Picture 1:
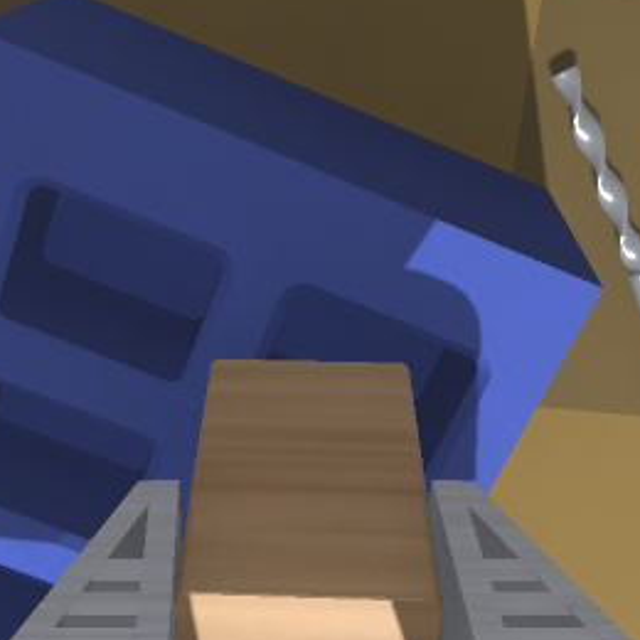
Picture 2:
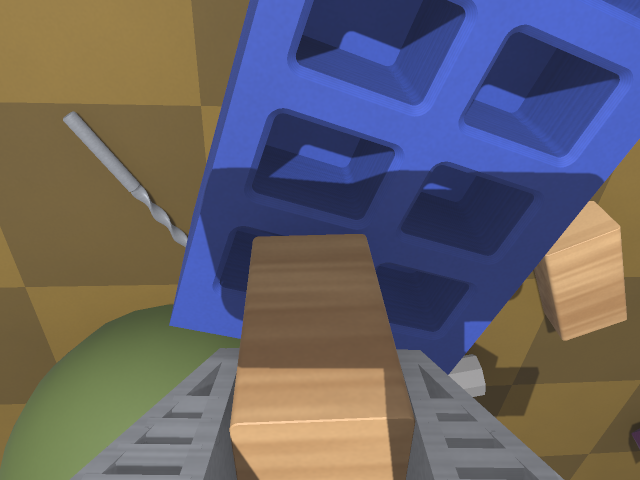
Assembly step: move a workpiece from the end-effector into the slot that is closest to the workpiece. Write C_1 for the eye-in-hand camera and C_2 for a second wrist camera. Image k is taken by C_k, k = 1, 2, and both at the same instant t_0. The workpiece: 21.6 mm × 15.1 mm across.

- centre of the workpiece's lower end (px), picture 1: (307,421)
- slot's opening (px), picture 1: (360,391)
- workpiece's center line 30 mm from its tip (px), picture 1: (305,582)
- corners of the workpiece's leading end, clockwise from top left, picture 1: (210,358), (410,362), (399,481), (212,476)
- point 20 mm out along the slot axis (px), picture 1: (360,471)
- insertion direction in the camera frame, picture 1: [0.10, -0.49, 0.87]
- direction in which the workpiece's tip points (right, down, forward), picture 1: [0.06, -0.57, 0.82]
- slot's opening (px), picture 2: (281,274)
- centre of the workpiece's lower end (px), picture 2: (310,268)
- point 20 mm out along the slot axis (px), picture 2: (284,350)
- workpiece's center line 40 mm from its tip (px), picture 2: (322,447)
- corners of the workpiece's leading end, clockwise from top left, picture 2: (252,236), (367,233), (363,296), (257,300)
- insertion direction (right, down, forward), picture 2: [-0.08, -0.60, 0.79]
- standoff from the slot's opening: 2.1 mm
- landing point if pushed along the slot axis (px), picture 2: (309,261)
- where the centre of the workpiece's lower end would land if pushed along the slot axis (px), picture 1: (308,414)
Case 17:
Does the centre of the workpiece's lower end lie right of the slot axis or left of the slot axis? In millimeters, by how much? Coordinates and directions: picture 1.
left, 5.7 mm
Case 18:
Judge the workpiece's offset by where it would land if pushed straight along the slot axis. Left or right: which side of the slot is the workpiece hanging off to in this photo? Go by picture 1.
left
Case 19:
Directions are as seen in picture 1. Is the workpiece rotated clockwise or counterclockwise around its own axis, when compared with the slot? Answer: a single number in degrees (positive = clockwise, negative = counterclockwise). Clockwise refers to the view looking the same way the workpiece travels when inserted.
-20.5
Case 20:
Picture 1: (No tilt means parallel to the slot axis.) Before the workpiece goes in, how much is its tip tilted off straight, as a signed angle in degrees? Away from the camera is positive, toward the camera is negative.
-5.1°
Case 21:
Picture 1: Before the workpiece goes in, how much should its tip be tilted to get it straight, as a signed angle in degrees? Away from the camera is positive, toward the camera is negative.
+5.1°
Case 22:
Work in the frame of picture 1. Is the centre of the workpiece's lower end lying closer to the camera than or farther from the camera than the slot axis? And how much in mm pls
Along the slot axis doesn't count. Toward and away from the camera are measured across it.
farther, 3.0 mm
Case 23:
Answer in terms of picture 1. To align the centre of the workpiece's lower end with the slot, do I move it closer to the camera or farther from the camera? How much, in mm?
closer, 3.0 mm
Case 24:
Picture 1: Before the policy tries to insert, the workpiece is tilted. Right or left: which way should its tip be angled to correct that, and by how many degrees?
Right, 2.3 degrees
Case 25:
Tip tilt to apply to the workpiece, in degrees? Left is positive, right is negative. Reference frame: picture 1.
-2.3°
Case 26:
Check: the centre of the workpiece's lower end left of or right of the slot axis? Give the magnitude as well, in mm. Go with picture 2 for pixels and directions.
right, 5.9 mm
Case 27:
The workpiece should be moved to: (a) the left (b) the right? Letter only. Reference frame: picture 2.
a
